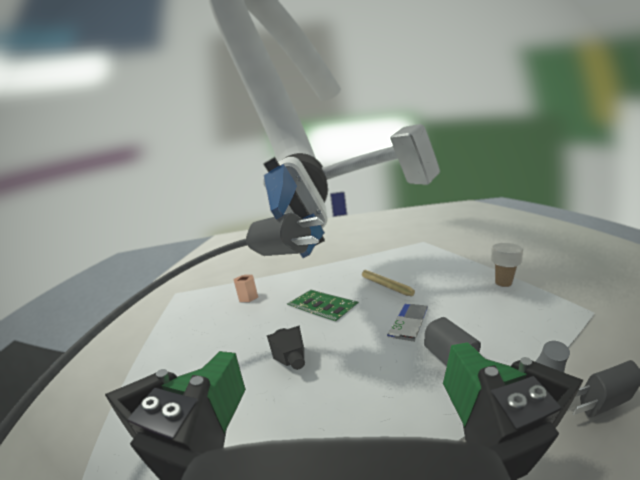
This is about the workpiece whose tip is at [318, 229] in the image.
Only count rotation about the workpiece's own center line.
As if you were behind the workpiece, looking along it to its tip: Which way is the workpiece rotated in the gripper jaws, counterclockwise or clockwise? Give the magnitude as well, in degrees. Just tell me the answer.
Clockwise, 23°

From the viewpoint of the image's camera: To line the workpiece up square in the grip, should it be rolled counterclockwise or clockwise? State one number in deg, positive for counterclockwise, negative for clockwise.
-23
